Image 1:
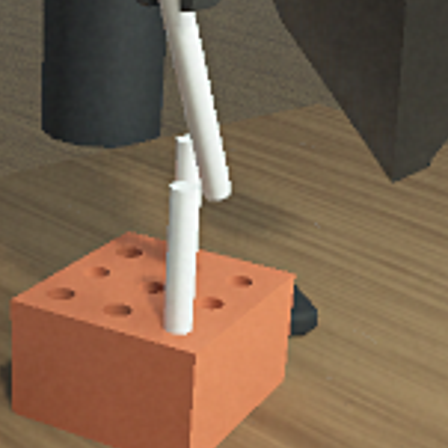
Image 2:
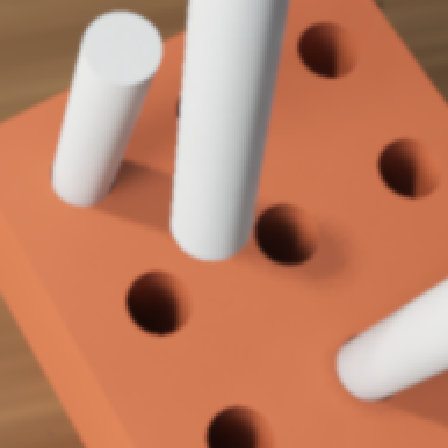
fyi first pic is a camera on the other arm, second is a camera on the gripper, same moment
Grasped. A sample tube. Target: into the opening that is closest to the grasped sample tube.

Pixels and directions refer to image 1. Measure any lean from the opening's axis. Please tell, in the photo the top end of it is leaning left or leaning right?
left

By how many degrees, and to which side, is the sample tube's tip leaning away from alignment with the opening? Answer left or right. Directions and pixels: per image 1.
13.2 degrees, right

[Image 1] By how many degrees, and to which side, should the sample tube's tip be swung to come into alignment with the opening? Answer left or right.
13.2 degrees, left

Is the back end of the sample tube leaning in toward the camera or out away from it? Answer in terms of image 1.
toward
